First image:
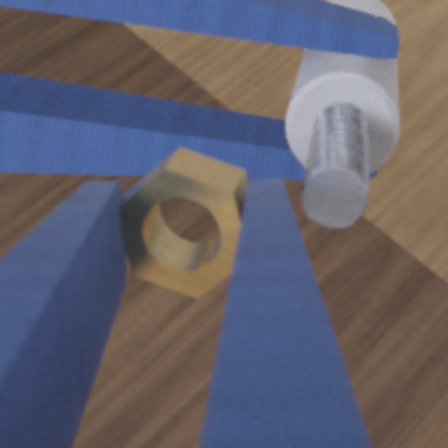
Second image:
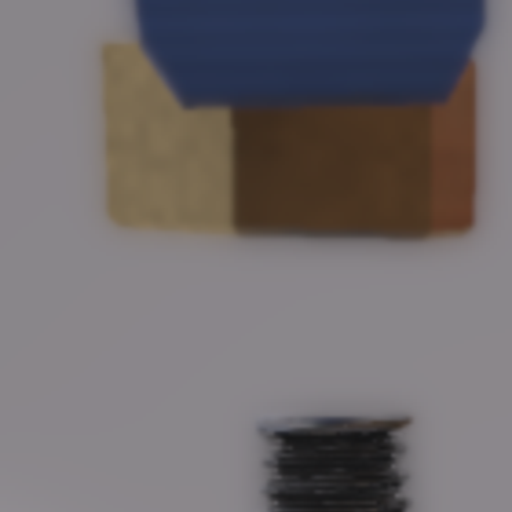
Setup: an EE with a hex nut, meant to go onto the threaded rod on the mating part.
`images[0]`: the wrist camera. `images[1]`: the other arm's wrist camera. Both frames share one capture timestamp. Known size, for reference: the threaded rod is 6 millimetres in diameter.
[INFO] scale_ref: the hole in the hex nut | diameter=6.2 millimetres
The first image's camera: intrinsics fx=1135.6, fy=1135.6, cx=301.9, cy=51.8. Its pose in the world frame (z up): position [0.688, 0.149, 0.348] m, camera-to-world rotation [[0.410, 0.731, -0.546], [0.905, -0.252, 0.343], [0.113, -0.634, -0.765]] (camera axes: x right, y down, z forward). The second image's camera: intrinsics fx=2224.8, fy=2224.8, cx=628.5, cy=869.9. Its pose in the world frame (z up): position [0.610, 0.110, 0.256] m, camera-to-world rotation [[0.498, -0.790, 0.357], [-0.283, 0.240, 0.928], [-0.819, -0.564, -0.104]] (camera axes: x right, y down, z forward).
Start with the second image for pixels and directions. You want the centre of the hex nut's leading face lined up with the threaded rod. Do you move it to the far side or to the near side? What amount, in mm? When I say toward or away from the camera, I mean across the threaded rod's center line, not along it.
11.0 mm to the far side
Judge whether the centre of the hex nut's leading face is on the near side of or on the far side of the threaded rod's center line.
near side
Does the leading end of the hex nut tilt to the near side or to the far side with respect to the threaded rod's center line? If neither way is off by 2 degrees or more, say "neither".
far side
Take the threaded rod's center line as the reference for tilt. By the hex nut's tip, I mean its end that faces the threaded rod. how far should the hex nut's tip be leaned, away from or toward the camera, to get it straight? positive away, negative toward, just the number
-4°
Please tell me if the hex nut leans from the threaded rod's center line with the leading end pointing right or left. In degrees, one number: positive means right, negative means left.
-2
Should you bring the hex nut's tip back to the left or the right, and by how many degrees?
The right, 2°
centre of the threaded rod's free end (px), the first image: [334, 198]
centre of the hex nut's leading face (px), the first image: [196, 208]
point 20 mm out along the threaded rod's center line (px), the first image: [321, 305]
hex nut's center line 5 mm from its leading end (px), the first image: [182, 234]
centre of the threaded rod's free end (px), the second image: [333, 413]
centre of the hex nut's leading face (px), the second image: [296, 234]
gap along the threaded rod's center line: 5.7 mm
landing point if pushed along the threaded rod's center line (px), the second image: [304, 429]
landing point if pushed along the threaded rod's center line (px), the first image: [207, 183]
